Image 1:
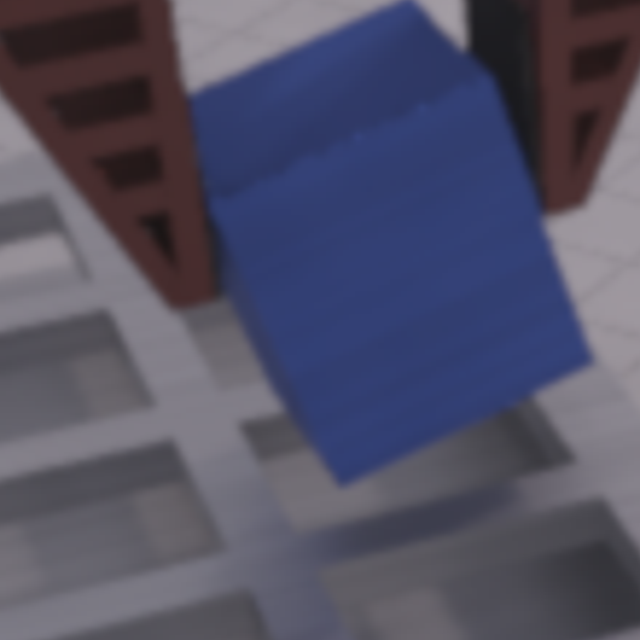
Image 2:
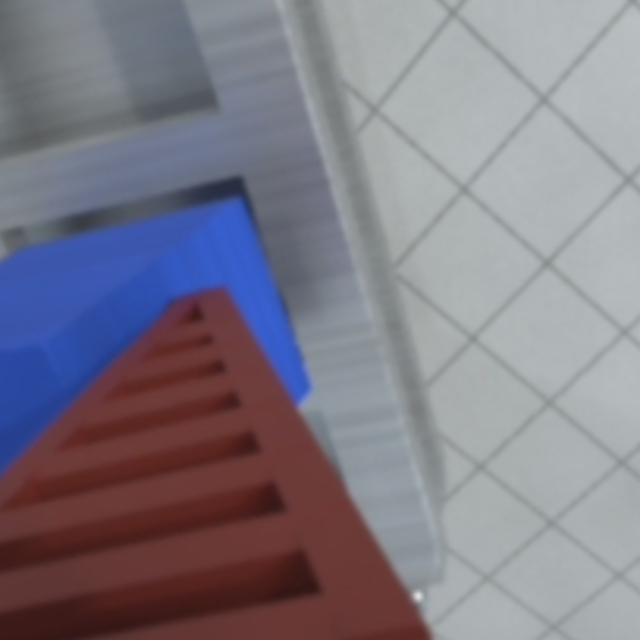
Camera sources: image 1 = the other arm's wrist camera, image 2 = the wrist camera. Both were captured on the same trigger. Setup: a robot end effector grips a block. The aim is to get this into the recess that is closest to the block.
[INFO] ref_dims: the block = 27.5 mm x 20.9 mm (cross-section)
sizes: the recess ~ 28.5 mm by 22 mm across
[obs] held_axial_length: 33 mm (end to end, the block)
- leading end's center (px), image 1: (432, 378)
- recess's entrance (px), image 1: (406, 442)
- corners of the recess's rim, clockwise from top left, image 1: (236, 422), (507, 357), (580, 462), (296, 534)
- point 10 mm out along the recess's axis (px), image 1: (394, 355)
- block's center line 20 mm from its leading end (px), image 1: (361, 210)
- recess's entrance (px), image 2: (155, 298)
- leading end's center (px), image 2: (167, 316)
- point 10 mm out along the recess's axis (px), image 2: (127, 334)
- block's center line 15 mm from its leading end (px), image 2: (90, 381)
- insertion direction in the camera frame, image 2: [0.07, -0.53, 0.84]
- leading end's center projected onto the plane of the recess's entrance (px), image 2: (183, 293)
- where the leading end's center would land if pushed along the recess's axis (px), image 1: (439, 434)
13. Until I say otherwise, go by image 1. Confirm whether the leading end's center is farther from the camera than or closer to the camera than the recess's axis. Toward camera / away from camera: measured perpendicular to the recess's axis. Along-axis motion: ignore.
farther
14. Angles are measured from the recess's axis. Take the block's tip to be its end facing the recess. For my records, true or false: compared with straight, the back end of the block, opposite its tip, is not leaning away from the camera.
True
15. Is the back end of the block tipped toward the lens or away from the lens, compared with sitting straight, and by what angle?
Toward the lens, 2°
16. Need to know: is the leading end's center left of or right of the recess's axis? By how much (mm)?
3 mm right
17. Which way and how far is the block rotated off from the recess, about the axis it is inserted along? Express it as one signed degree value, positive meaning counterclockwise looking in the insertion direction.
+3°
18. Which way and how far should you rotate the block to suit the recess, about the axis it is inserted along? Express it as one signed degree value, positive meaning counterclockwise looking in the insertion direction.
-3°
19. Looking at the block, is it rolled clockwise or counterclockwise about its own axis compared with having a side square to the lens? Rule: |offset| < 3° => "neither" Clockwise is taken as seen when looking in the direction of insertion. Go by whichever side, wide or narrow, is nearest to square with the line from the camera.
counterclockwise
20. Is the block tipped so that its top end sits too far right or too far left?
left
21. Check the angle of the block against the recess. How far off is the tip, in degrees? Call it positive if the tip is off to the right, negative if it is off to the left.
+13°
